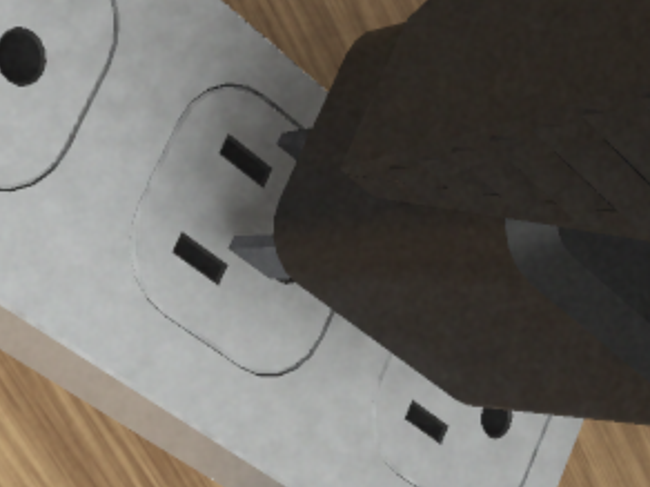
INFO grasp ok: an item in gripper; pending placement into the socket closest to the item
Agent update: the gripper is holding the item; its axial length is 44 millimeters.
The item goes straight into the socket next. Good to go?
Yes. It's lined up and straight, so guide it straight in.
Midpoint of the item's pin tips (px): (305, 230)
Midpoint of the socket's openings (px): (254, 232)
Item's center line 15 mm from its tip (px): (412, 224)
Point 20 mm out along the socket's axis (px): (388, 227)
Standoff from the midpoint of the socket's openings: 0.83 cm
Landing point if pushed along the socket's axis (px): (254, 232)
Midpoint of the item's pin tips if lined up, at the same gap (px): (305, 230)
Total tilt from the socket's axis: 1 deg
